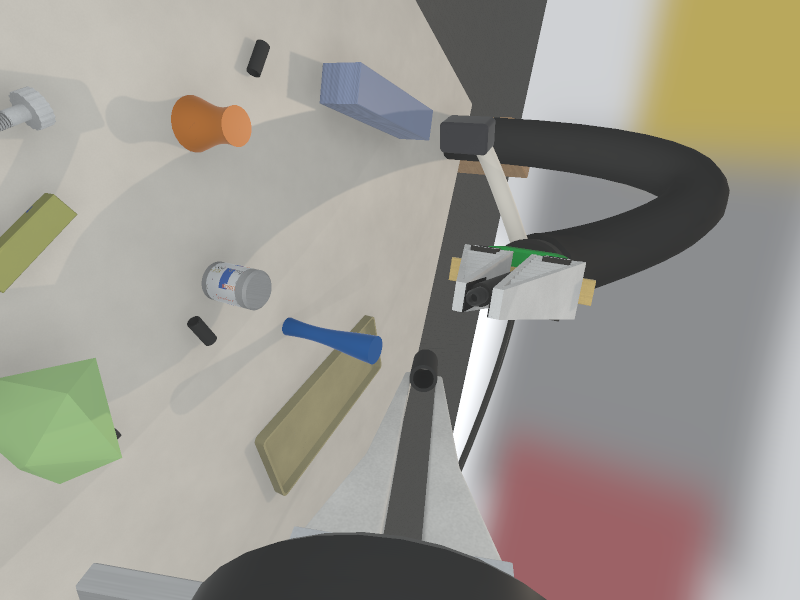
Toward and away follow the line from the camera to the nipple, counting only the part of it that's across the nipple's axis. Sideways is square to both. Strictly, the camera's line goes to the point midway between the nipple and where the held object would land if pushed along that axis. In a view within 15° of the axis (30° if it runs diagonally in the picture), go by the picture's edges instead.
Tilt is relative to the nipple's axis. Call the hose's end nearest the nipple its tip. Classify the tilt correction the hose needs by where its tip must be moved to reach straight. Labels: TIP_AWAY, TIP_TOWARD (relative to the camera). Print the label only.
TIP_TOWARD

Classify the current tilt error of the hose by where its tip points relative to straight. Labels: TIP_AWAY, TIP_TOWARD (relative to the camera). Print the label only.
TIP_AWAY

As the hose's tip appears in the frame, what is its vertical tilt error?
Tip tilted up

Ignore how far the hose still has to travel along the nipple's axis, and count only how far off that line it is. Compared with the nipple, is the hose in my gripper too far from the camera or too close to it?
It's too far from the camera.

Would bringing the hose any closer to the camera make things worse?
No

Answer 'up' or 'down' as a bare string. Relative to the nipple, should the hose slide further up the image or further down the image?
up
